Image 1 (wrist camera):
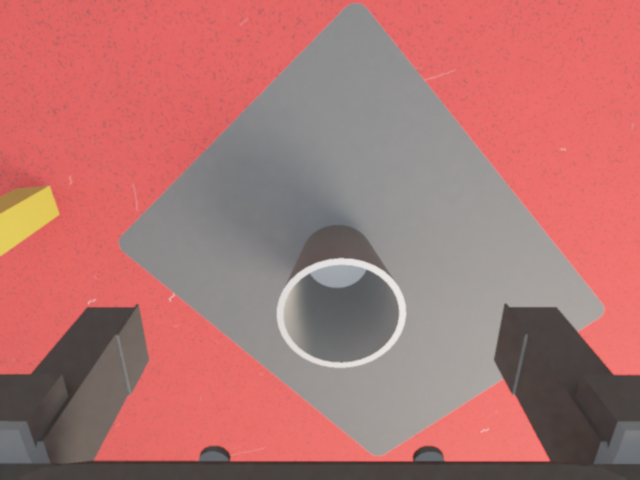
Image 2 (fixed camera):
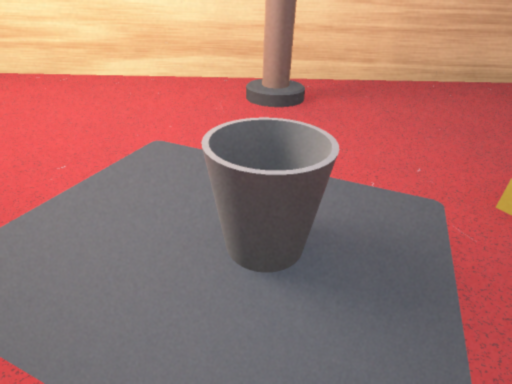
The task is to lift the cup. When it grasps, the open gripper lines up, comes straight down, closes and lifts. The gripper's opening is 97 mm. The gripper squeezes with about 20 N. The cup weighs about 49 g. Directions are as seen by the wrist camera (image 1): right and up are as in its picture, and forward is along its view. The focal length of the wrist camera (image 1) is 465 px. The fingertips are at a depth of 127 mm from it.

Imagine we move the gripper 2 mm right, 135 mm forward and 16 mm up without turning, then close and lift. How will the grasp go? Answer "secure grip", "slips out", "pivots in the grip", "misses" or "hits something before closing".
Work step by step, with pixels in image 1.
Open fingertips: (238, 256) and (409, 256)
Their height above the table: 56 mm
Way in: clear.
The fingers overlap it by 17 mm from their tips.
They meet a corner or a slope.
That's too steep for friction to hold.
Answer: slips out
